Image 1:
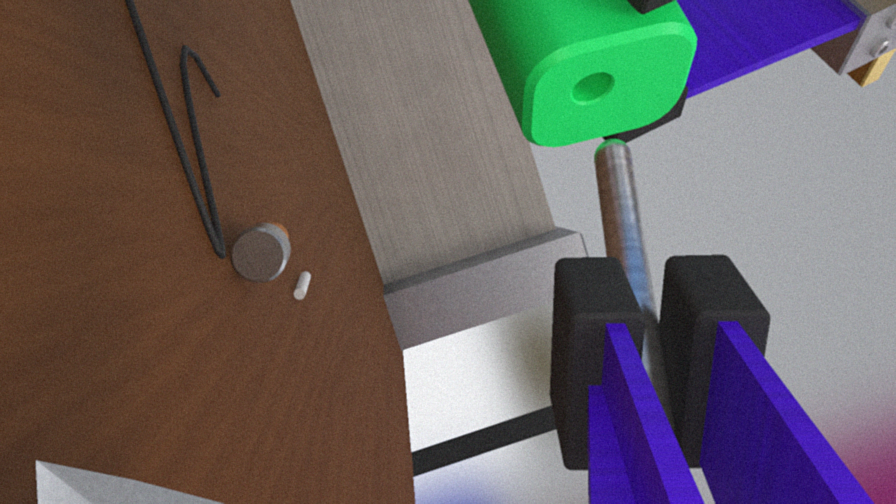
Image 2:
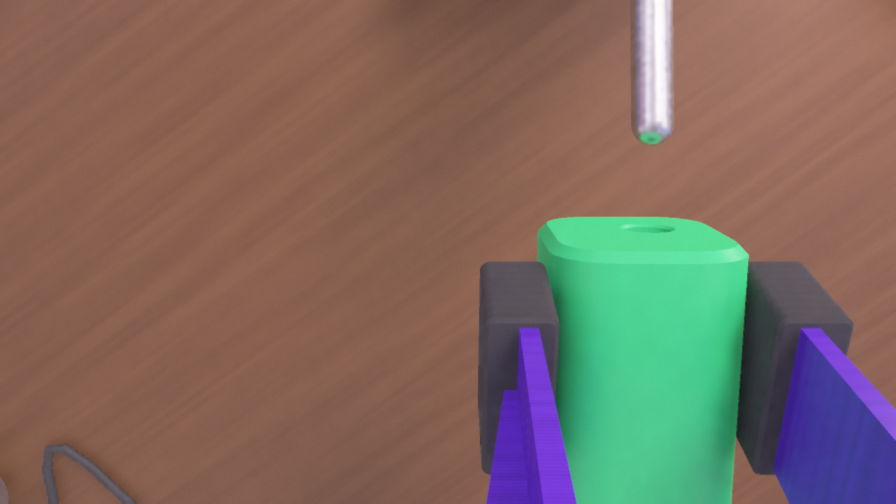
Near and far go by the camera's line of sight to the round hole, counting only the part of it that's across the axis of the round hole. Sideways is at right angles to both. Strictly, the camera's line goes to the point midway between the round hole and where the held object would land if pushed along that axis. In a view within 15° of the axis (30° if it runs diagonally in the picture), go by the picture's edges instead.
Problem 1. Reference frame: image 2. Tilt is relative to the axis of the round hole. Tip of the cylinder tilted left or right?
Right
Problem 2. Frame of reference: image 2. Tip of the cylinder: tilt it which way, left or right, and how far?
3° to the left
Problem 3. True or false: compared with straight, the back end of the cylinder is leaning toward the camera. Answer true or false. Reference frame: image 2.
false
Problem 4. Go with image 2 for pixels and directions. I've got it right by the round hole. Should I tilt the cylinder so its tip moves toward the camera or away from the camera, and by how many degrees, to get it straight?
Tip away from the camera, 14°
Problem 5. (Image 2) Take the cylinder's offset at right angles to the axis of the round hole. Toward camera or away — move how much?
1.4 mm toward the camera.
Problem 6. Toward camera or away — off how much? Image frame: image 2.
1.4 mm away from the camera.
